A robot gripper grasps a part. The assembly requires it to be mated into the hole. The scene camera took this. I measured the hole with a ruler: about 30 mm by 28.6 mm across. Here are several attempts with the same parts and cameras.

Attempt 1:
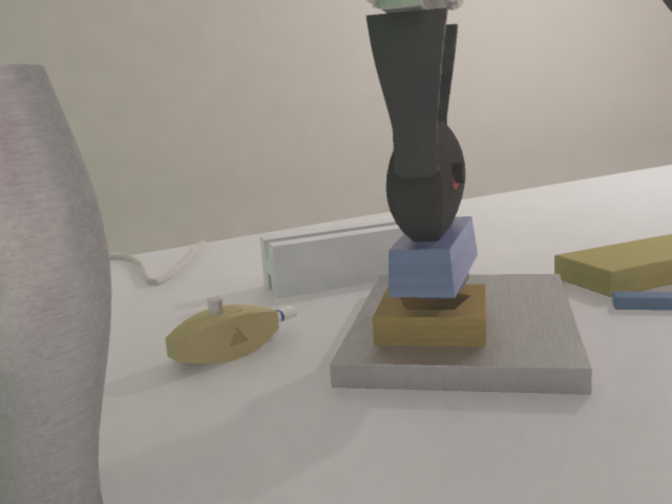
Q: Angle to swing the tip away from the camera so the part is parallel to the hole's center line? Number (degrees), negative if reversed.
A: -1.7
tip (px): (438, 292)
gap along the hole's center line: 3.3 mm

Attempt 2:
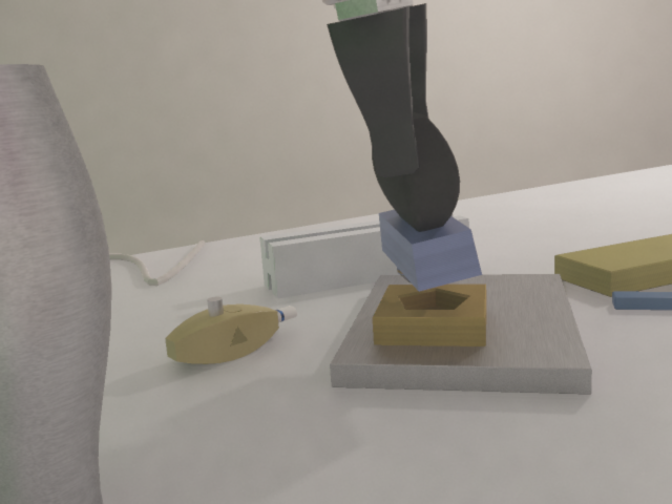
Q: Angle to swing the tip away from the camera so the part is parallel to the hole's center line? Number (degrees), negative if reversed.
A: -5.8
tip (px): (430, 279)
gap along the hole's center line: 8.3 mm

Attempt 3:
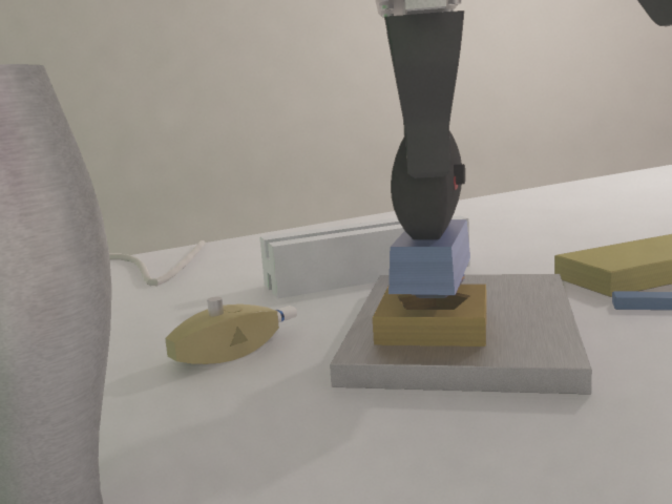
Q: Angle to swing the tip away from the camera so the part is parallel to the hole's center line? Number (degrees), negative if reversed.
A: 0.0
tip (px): (433, 292)
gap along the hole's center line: 2.4 mm

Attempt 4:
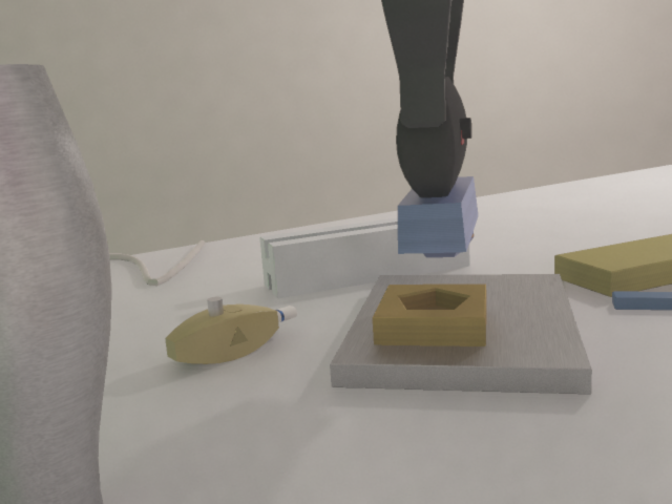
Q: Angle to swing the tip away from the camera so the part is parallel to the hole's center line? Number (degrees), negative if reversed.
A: -2.3
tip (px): (442, 252)
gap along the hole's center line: 20.9 mm

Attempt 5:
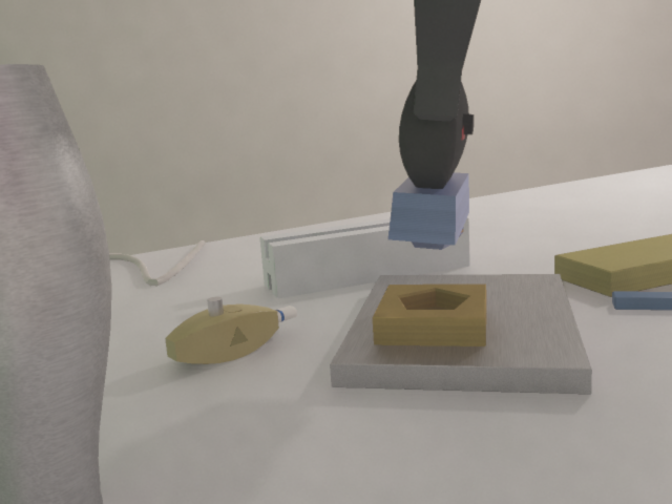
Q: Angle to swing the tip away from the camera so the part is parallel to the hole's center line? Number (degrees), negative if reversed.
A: -2.2
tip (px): (430, 243)
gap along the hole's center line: 23.7 mm
